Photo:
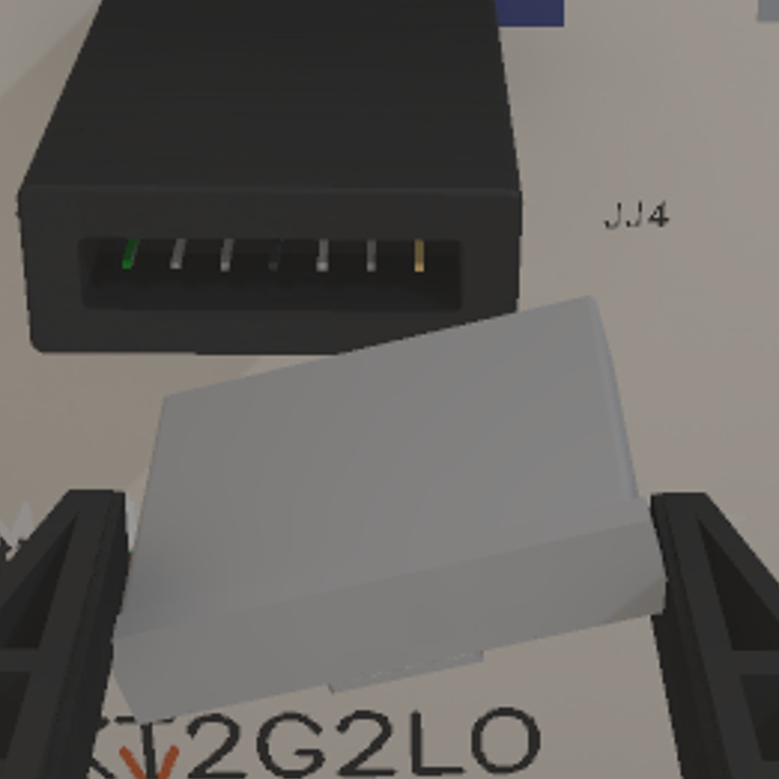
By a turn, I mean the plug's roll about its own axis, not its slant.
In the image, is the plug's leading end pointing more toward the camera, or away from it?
Away
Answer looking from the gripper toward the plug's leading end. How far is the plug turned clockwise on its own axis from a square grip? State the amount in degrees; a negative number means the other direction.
-16
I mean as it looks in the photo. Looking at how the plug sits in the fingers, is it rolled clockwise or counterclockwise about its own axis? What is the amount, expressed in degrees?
16 degrees counterclockwise
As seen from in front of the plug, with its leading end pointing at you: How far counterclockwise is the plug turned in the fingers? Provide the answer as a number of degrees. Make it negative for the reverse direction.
-16
